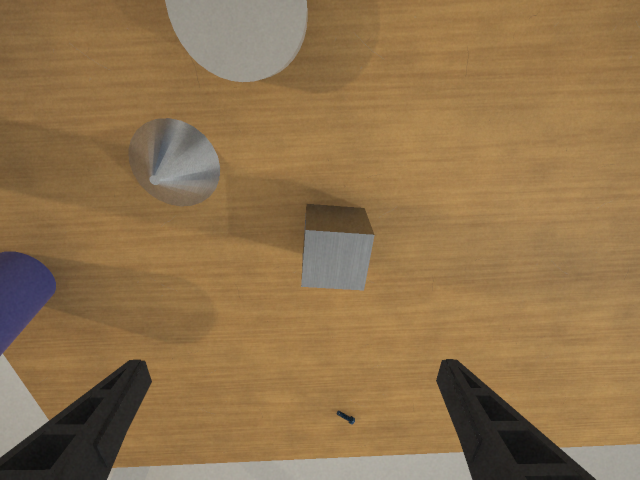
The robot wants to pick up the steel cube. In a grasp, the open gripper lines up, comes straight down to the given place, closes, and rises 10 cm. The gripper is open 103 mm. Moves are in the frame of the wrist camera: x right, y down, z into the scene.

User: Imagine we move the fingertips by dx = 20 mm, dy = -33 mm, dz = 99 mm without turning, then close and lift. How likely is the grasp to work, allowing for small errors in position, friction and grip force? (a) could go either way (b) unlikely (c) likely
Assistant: b

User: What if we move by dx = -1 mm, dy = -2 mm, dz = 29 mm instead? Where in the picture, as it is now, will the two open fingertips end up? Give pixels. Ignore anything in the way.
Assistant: (180, 340) and (412, 340)
